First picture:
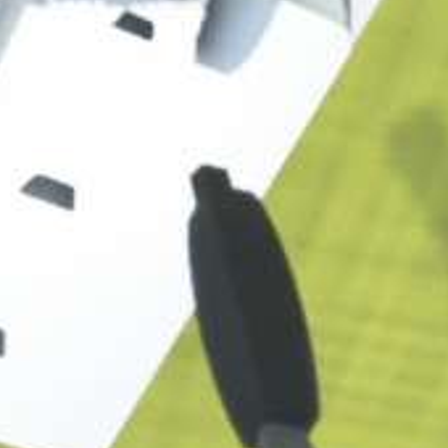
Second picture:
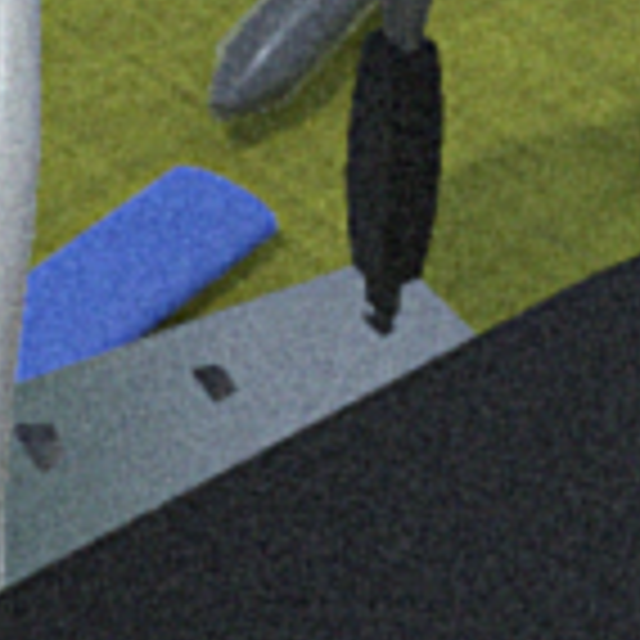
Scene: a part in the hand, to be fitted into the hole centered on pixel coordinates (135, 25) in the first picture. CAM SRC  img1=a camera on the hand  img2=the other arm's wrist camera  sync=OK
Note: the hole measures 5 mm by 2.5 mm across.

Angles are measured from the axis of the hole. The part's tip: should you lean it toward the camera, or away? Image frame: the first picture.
away
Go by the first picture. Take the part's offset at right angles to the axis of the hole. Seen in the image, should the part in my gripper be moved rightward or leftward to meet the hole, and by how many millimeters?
Leftward, 6.3 mm
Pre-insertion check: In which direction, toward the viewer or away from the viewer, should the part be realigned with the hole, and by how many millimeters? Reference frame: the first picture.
Toward the viewer, 10.5 mm
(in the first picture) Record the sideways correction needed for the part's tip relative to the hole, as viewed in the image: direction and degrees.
Right, 6°
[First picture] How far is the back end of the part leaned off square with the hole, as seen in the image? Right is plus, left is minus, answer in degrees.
6°
